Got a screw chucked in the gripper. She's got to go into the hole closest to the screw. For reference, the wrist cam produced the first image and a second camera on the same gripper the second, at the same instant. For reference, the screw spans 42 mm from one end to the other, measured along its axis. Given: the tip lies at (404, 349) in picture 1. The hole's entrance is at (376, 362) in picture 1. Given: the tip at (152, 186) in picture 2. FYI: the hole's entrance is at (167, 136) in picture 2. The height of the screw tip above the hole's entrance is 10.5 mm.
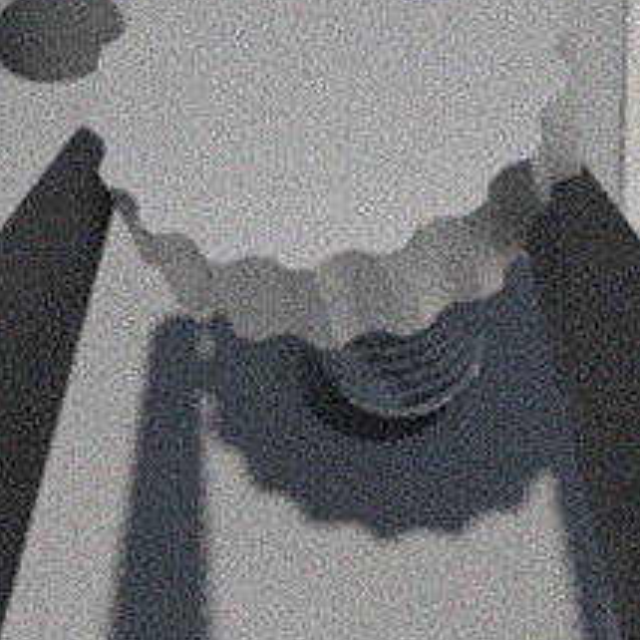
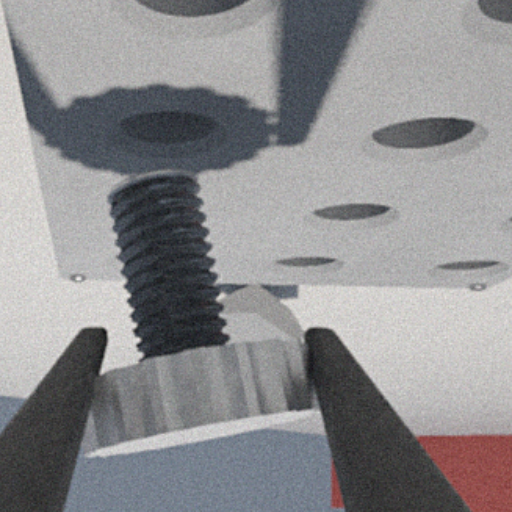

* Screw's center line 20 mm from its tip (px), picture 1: (369, 230)
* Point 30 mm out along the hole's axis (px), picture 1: (389, 186)
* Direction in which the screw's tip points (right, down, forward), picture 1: [0.29, 0.56, 0.77]
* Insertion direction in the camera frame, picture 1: [0.09, 0.58, 0.81]
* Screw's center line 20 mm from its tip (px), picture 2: (174, 302)
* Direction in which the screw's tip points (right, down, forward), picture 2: [-0.18, -0.98, 0.12]
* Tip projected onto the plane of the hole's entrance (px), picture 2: (153, 125)
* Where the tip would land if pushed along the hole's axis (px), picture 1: (399, 404)

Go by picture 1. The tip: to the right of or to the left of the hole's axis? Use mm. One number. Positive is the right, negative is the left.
3

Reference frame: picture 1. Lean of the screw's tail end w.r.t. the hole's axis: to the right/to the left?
Left

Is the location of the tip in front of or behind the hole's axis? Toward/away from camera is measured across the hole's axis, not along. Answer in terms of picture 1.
In front
